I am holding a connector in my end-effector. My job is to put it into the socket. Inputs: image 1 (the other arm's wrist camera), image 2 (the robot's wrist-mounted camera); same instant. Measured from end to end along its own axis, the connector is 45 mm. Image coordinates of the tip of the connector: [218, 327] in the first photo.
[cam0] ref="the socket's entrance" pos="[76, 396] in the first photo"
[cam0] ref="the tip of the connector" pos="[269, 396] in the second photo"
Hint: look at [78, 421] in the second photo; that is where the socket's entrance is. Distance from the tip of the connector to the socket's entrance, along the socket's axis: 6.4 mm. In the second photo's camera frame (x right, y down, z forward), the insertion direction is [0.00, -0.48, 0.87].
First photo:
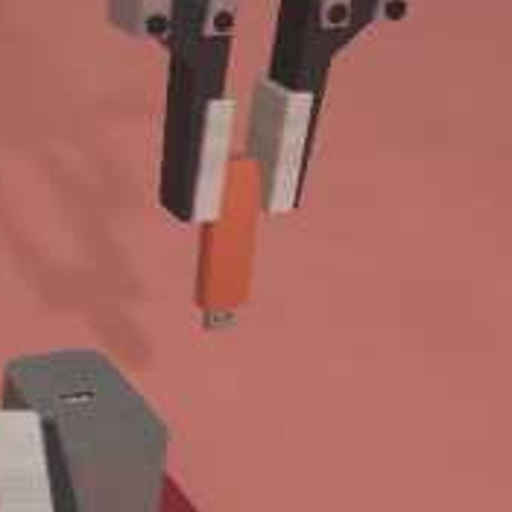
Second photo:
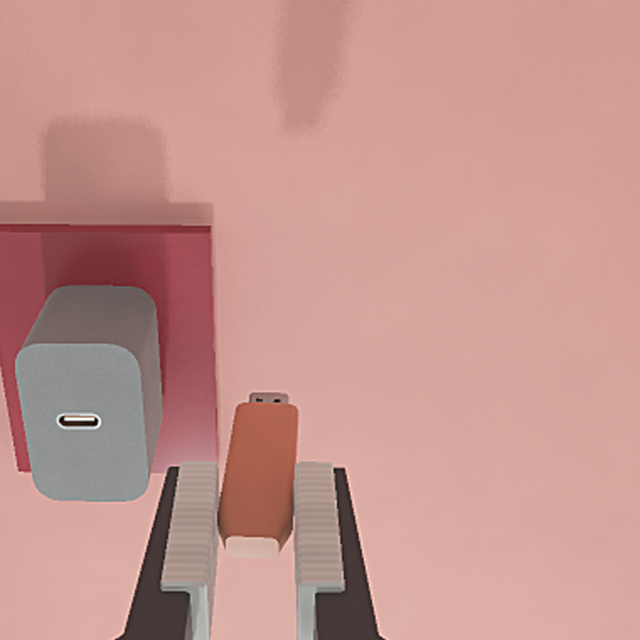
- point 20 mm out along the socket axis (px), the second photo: [58, 477]
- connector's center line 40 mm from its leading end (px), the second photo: [254, 525]
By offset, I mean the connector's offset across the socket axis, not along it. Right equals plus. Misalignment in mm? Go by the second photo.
38.9 mm
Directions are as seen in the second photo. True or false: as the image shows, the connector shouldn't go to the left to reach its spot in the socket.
False
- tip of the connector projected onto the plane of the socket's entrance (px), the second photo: [269, 380]
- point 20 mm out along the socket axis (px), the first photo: [84, 321]
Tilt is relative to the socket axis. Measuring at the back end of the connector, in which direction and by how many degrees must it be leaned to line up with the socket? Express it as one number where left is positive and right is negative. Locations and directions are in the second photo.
-3.1°
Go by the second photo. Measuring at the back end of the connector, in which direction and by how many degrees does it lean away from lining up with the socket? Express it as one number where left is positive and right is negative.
+3.1°
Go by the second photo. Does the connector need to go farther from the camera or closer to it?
Farther from the camera, by 19.3 mm.
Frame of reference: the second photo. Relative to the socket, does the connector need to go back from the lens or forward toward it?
Back from the lens, 19.3 mm.
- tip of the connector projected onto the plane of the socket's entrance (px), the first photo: [214, 349]
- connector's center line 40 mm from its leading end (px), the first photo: [233, 178]
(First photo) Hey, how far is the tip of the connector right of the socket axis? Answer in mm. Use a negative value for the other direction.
30.7
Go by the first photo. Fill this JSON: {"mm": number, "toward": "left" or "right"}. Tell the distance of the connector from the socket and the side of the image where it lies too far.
{"mm": 30.7, "toward": "right"}
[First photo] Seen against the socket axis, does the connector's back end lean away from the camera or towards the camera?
towards
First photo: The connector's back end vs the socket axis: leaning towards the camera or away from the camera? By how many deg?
towards, 1.6 degrees
